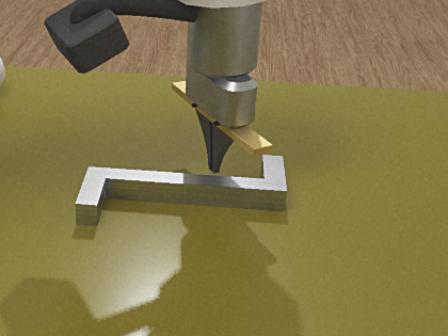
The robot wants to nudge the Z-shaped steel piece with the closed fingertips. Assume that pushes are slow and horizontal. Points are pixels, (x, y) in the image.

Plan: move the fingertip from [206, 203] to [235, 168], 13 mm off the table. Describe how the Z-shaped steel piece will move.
It slides, and turns counterclockwise by about 25° (seen from above).
